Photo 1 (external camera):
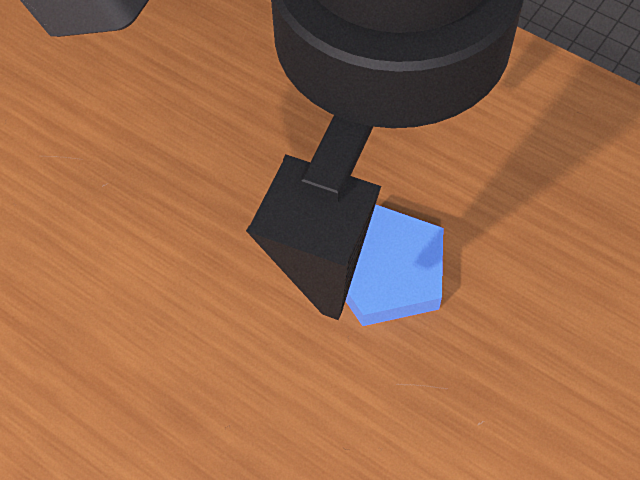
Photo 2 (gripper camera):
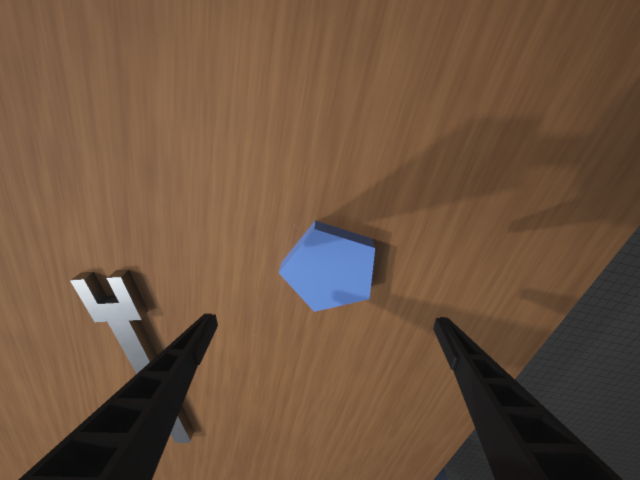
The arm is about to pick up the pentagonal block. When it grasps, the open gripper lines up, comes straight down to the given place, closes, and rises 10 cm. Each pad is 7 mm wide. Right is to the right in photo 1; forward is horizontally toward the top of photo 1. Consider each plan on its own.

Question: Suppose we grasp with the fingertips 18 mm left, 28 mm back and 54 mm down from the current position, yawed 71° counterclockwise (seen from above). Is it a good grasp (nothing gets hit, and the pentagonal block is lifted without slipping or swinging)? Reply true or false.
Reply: false

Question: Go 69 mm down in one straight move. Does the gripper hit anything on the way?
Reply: Yes

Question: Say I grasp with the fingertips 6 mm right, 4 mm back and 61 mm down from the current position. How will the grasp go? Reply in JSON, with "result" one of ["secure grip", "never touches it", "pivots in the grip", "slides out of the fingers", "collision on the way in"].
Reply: {"result": "collision on the way in"}

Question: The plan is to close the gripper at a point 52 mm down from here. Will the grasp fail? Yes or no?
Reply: No

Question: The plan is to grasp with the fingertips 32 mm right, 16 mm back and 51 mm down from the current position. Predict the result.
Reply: A finger catches its edge, and pushes it aside.

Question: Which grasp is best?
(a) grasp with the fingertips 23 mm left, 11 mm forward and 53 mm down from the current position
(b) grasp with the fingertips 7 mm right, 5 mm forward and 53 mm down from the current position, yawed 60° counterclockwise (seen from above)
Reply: (b)

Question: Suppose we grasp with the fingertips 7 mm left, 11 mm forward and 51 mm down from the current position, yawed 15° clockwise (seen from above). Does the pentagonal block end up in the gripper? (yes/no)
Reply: yes

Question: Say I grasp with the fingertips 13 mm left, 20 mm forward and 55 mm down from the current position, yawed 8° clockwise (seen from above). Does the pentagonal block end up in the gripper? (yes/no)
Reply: no

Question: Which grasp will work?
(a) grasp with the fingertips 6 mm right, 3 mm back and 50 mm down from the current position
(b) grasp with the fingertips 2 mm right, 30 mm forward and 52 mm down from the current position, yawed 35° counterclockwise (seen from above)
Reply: (a)

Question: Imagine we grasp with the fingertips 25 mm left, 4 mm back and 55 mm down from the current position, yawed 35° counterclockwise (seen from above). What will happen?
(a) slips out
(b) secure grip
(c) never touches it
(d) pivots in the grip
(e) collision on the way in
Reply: a
